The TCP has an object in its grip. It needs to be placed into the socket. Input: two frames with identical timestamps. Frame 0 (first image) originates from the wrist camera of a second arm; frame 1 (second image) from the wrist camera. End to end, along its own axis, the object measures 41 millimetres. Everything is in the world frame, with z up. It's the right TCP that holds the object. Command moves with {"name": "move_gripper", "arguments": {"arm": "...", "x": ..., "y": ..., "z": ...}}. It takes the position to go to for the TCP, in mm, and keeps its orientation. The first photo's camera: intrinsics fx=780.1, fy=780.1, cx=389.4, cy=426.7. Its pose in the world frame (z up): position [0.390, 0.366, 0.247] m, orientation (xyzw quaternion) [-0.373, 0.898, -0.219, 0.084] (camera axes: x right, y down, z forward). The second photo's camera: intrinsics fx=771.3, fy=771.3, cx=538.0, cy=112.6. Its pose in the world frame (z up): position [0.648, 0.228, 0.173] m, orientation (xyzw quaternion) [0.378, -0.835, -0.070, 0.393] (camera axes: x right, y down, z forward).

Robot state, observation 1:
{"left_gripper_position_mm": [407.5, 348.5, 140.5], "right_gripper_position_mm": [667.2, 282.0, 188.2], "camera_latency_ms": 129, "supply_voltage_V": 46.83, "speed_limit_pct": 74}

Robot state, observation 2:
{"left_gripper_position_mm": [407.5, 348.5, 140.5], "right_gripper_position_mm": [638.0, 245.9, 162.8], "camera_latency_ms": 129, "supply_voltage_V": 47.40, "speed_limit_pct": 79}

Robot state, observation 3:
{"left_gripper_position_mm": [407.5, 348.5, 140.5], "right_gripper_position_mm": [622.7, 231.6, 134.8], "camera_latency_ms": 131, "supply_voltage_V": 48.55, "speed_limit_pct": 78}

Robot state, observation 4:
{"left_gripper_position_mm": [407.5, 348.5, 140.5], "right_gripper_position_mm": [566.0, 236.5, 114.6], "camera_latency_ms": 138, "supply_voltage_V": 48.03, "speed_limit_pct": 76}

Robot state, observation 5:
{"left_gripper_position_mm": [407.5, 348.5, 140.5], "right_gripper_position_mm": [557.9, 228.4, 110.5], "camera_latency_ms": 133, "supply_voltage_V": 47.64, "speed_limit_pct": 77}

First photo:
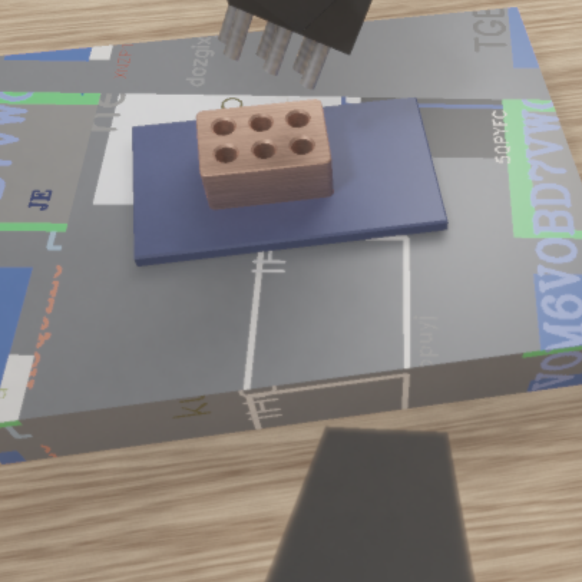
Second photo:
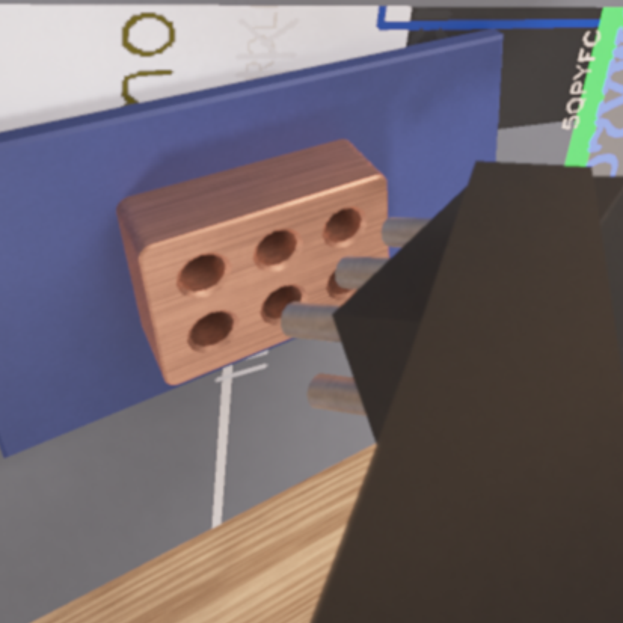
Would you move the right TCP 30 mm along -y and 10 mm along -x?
{"name": "move_gripper", "arguments": {"arm": "right", "x": 547.9, "y": 198.4, "z": 110.5}}
